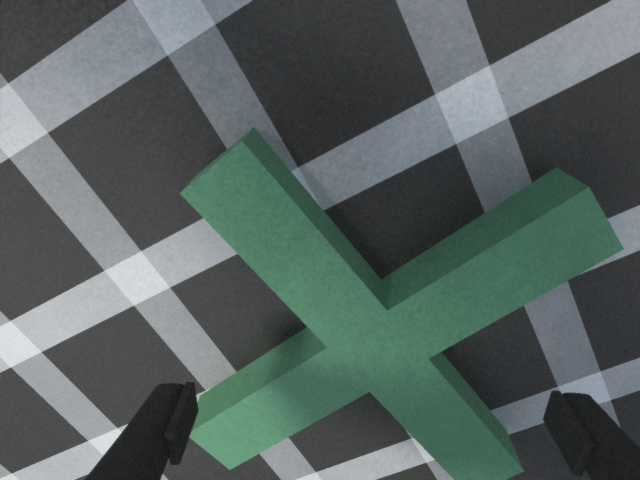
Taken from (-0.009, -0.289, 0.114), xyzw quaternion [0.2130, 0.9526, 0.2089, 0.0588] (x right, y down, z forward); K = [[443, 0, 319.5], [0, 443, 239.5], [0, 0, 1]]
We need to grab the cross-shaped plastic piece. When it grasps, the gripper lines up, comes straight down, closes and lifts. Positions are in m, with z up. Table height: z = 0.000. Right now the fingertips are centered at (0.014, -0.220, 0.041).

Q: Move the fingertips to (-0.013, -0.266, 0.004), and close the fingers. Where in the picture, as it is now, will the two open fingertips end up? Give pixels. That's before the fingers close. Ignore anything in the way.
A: (233, 118) and (547, 122)

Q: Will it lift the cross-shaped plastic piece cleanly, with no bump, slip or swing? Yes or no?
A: No

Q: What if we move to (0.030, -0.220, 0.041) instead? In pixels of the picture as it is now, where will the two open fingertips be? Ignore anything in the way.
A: (137, 418) and (474, 426)

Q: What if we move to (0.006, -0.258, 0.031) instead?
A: (144, 218) and (521, 225)

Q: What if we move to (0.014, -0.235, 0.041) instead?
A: (158, 347) and (527, 355)

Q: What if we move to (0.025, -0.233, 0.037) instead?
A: (131, 356) and (476, 363)
